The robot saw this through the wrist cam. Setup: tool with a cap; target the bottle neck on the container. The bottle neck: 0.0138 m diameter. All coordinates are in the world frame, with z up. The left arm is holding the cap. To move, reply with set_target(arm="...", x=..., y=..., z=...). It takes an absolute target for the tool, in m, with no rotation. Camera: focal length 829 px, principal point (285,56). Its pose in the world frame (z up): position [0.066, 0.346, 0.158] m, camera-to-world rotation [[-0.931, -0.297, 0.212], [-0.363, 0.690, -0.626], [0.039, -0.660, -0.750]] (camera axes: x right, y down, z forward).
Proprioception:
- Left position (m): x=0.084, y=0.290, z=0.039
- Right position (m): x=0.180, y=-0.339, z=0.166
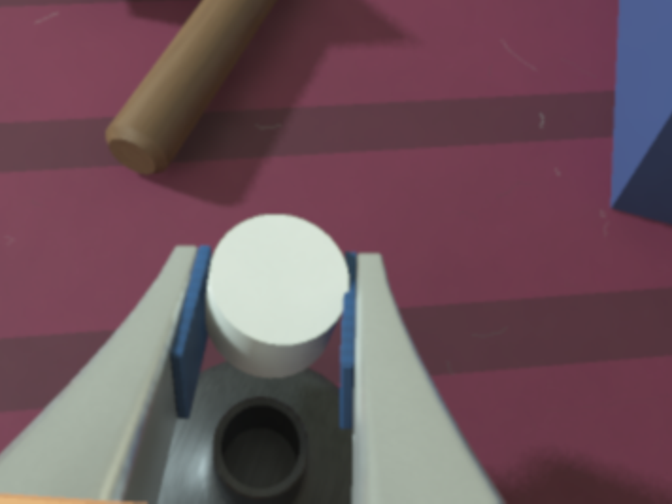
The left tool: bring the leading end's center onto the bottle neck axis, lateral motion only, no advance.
set_target(arm="left", x=0.078, y=0.307, z=0.039)
